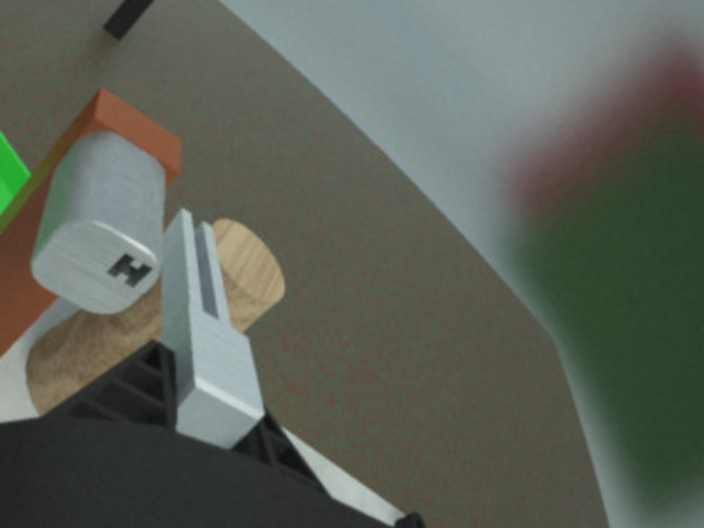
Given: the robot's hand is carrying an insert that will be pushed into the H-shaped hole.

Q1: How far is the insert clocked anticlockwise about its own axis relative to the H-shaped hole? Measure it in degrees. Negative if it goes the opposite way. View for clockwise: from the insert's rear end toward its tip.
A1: 5
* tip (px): (186, 231)
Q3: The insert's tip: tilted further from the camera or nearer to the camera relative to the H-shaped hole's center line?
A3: further
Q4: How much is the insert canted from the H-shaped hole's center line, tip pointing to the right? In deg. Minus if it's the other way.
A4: -1
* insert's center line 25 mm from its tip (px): (190, 268)
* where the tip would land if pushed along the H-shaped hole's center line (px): (186, 203)
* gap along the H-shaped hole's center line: 13 mm
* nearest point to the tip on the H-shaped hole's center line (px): (126, 299)
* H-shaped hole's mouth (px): (129, 270)
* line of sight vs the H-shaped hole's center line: 44°
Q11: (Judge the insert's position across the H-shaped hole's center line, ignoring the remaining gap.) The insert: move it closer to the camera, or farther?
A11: Farther
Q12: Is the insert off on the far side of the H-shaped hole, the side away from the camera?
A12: No
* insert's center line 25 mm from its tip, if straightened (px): (185, 293)
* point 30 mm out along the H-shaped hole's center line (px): (122, 340)
